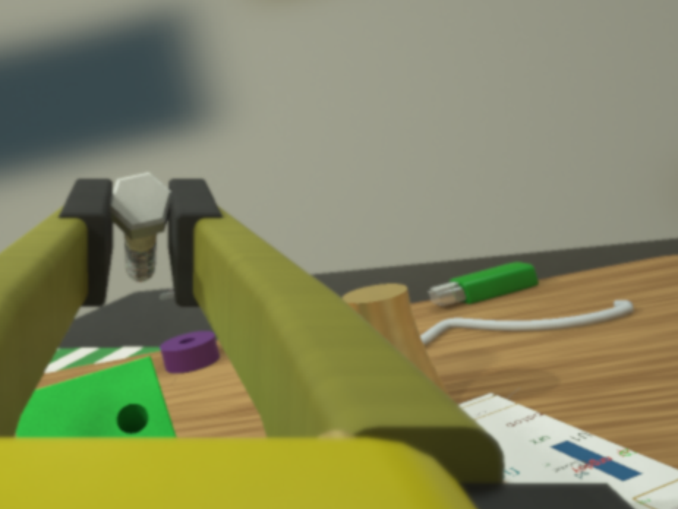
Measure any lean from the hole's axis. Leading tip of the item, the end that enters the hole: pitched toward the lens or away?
Away
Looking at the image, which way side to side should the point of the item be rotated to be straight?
Right
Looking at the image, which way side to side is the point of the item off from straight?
Left
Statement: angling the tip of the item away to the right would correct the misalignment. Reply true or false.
true
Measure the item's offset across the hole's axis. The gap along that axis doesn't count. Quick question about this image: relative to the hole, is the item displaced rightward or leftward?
It's displaced rightward.
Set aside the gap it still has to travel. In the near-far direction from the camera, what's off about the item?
It's too far from the camera.
